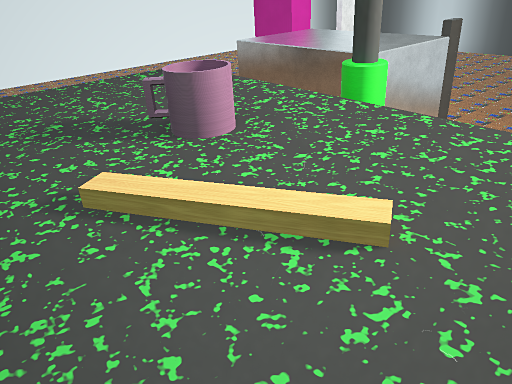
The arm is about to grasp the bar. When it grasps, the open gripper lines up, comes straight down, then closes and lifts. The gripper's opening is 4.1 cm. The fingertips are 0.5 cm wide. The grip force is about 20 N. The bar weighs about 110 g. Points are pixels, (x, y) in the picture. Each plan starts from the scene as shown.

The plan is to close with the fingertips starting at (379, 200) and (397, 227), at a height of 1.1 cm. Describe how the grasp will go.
It slips out as the fingers close.

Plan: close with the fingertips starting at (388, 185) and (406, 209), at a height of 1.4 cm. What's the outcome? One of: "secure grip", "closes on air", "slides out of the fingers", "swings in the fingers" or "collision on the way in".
closes on air

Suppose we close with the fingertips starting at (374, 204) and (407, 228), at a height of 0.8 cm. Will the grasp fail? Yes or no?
Yes

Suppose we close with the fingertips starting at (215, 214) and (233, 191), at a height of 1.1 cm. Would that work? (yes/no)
yes

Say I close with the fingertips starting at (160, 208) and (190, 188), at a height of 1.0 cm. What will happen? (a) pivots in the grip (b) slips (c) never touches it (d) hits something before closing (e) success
e

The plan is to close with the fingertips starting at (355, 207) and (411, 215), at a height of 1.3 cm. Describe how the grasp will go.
A finger hits the bar on the way in.

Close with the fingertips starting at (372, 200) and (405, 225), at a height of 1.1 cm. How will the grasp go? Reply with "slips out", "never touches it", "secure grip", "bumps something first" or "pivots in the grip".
slips out

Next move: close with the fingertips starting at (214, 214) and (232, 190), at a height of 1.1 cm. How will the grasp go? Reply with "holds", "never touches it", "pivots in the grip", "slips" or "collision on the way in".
holds

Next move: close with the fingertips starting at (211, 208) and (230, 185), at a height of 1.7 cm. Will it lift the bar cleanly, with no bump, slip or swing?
Yes.

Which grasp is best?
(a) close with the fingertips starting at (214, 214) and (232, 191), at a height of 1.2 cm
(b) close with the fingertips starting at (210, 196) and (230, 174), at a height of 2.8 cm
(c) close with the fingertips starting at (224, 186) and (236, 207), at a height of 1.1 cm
(a)
